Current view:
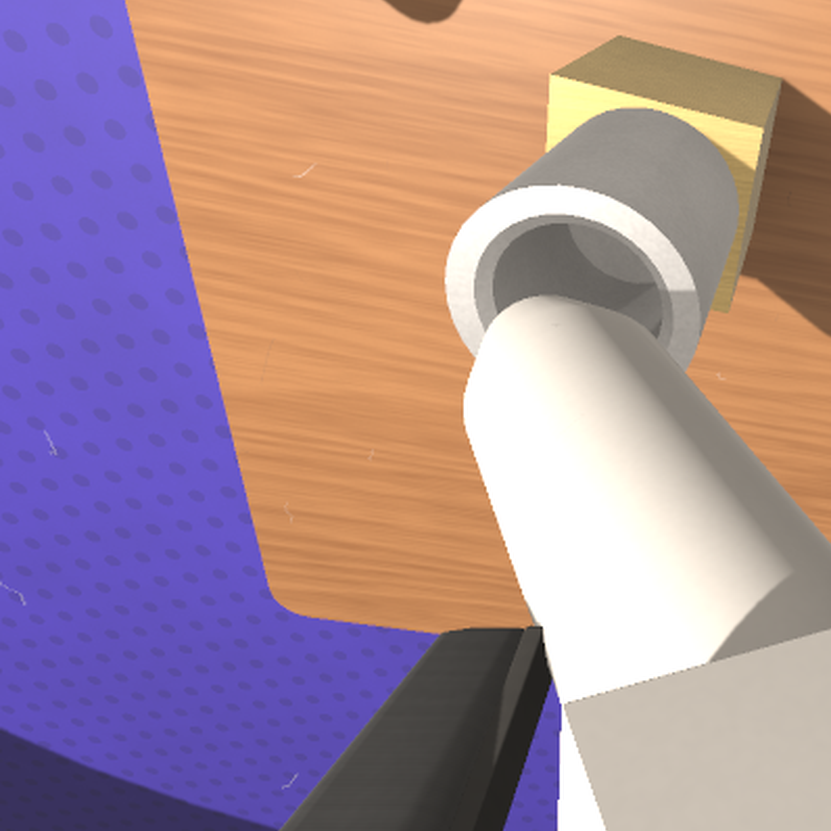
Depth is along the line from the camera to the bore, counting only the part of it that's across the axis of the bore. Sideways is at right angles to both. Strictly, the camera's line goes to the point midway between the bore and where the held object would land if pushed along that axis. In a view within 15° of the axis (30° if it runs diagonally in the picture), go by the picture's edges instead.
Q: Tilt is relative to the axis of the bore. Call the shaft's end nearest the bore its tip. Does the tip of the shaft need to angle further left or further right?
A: Further right

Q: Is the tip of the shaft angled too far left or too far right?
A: Too far left

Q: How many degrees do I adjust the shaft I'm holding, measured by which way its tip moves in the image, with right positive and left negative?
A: 24°
